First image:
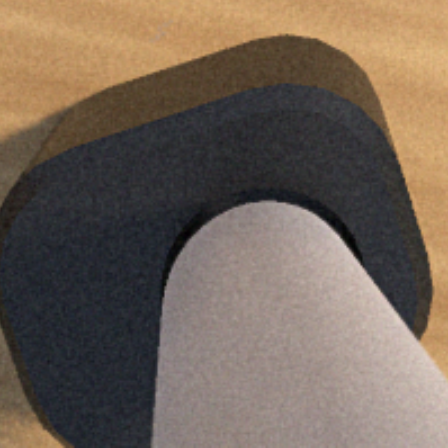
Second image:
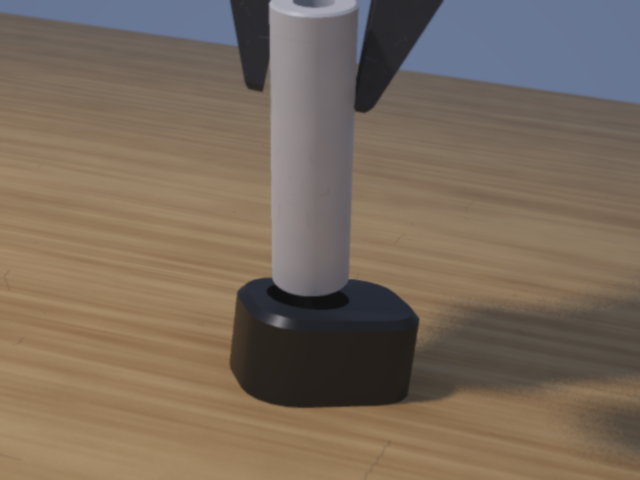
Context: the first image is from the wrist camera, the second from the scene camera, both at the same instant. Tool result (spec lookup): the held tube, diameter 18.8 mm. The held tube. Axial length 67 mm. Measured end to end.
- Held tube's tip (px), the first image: (262, 305)
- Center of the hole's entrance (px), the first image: (264, 287)
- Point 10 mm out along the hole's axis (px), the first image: (261, 346)
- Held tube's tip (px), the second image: (310, 275)
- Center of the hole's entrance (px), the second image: (308, 295)
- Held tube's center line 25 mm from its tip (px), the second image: (311, 183)
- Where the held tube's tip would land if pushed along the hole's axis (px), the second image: (307, 297)
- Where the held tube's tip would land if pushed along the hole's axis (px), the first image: (264, 275)
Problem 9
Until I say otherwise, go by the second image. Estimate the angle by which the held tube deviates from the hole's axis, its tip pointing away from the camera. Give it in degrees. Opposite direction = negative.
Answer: 15
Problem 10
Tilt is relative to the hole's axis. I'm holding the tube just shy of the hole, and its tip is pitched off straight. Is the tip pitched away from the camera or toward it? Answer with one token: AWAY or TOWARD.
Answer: AWAY
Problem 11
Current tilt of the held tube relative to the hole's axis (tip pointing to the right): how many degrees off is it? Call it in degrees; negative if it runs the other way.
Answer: 6
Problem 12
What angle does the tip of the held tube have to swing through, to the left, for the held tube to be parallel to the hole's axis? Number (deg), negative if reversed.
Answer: 6
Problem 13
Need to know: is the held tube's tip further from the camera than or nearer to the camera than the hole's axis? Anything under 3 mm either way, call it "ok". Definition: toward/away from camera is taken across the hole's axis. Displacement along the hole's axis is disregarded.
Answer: ok
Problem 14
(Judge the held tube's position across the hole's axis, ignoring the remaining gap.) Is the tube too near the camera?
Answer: Yes
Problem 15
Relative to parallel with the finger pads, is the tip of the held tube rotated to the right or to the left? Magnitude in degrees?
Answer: 11° right
